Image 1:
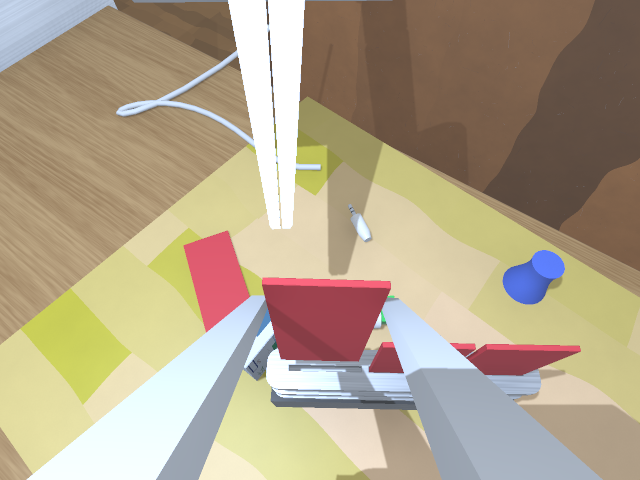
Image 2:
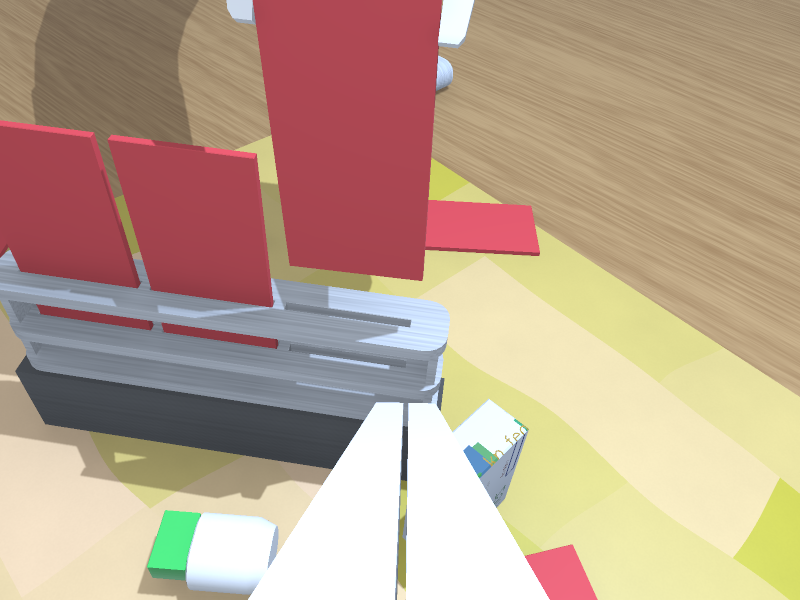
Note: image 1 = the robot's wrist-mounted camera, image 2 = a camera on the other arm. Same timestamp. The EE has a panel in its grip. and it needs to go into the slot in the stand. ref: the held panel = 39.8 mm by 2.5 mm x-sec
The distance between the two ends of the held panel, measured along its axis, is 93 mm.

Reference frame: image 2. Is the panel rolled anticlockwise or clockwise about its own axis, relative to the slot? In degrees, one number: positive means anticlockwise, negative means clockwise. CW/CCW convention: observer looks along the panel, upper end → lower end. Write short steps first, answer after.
Across its lower end, its midline runs from [290, 263] to [422, 278]
Matched to the slot, that would run from [290, 263] to [422, 278]
So it's rolled about 0°
=> 0
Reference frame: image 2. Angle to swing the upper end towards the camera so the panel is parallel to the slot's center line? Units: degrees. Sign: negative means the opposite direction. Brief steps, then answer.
If it were straight, the panel would be seen about 47° from end-on
It's seen about 45° from end-on
Its upper end leans 47 - 45 = 2° nearer to the camera, so its lower end points further from the camera
=> -2
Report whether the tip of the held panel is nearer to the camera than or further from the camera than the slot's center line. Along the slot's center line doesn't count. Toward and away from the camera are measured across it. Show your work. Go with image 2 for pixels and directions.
Lower end at [356, 270], slot at [347, 314]
Gap along the axis ≈ 20.6 mm
Pushed straight in, it lands at [355, 318]
Its miss has a component of 3.6 px nearer to the camera
Scale that way ≈ 2.3 px/mm
Offset = 3.6 / 2.3 = 1.6 mm
=> nearer
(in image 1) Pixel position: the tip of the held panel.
[319, 358]
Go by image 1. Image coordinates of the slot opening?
[325, 368]
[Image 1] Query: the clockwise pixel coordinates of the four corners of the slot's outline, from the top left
[289, 364], [361, 366], [361, 372], [288, 370]
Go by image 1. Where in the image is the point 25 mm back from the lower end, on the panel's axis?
[321, 344]
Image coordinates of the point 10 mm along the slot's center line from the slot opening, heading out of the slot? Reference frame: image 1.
[325, 364]
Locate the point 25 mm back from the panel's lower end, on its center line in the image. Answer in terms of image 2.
[353, 205]
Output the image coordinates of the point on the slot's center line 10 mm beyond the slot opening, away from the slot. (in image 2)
[347, 292]
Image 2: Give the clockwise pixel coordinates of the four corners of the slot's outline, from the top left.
[286, 302], [410, 319], [409, 326], [284, 308]
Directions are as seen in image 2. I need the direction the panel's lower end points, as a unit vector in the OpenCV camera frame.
[-0.02, 0.67, 0.74]
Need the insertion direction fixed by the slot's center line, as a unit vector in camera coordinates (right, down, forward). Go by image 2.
[-0.05, 0.69, 0.72]
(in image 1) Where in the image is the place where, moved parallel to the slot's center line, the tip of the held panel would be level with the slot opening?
[320, 366]
